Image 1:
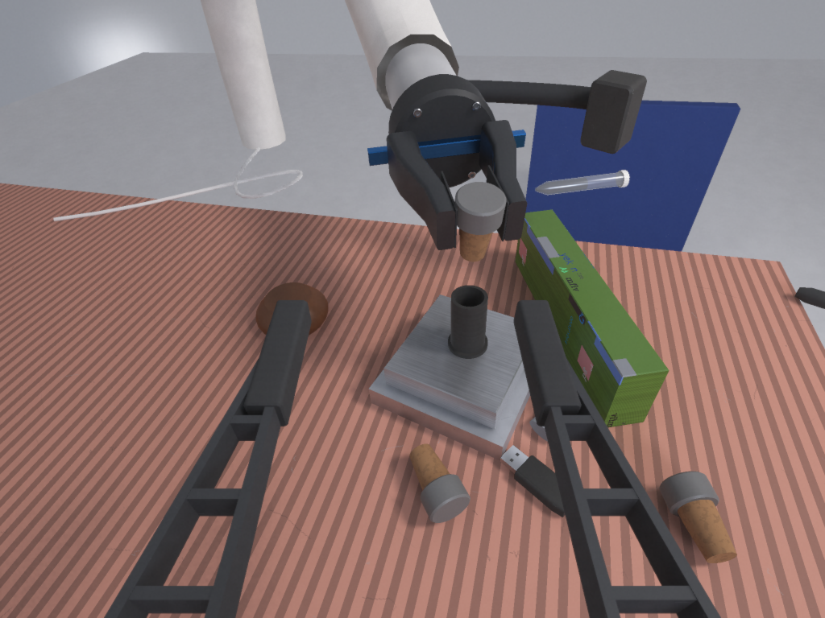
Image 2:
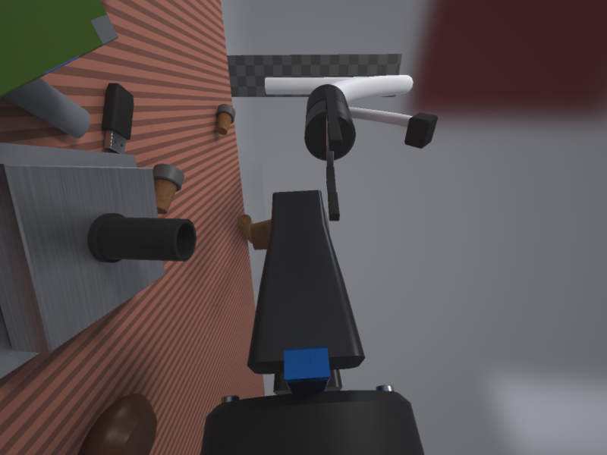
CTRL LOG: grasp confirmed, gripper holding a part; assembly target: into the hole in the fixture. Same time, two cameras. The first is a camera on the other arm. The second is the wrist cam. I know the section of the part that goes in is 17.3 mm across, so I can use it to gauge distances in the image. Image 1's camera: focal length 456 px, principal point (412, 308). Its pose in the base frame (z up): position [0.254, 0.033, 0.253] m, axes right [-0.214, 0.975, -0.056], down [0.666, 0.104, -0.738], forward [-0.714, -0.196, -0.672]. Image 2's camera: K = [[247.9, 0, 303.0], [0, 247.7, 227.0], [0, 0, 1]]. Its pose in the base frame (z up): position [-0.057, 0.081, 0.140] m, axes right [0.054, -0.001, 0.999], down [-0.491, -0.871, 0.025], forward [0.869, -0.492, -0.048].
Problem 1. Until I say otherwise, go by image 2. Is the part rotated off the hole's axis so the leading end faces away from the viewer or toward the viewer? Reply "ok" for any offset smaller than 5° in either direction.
toward
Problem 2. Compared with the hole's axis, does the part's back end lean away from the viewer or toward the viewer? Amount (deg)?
away, 6.4°
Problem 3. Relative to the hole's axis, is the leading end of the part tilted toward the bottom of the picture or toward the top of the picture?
down
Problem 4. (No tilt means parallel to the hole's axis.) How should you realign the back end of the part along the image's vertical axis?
Tilt it down
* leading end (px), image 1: (472, 252)
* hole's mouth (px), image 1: (469, 296)
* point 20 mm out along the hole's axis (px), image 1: (470, 270)
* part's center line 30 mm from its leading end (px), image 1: (478, 210)
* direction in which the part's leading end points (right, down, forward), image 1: [0.00, 0.58, 0.81]
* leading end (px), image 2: (253, 237)
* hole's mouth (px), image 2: (186, 240)
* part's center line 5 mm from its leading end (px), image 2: (262, 235)
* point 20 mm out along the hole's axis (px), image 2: (224, 241)
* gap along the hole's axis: 34.4 mm
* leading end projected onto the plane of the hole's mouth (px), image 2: (188, 235)
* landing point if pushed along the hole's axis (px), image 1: (470, 300)
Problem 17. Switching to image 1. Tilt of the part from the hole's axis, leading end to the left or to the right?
left
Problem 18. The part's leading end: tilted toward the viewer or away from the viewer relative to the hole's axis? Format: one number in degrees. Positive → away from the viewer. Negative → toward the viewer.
11.5
